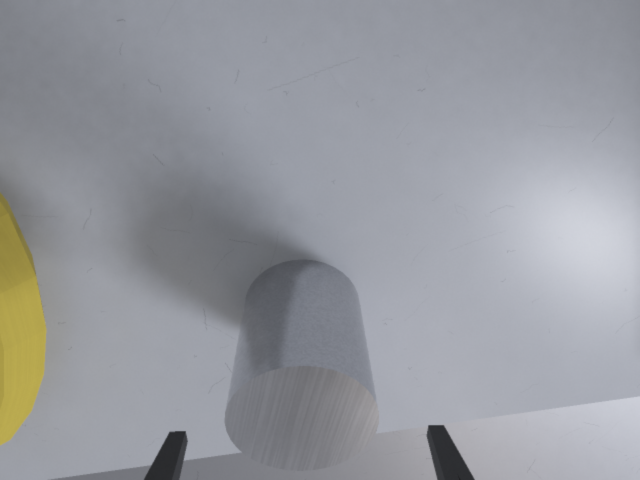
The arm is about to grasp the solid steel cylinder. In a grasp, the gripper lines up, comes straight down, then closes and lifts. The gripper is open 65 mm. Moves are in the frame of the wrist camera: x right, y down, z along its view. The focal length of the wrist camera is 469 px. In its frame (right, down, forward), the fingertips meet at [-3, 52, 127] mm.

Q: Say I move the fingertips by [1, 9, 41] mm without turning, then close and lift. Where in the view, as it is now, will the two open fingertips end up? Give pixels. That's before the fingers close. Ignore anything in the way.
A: [222, 412] and [404, 408]

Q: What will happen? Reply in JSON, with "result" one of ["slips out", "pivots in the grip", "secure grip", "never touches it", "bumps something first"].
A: {"result": "never touches it"}

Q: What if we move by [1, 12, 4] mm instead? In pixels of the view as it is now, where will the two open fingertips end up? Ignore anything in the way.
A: [195, 472] and [428, 466]

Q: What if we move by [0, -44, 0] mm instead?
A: [186, 270] and [427, 267]

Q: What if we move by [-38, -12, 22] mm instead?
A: [86, 368] and [293, 364]
